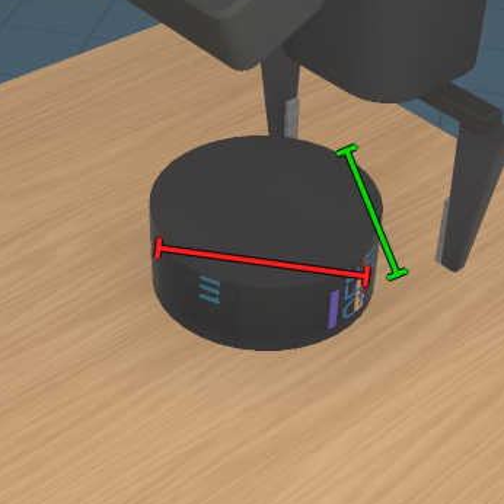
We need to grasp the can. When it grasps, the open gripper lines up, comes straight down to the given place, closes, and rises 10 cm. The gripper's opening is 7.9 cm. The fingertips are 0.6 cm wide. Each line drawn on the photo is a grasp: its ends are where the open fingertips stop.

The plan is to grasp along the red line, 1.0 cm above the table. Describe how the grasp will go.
A finger hits the can on the way in.
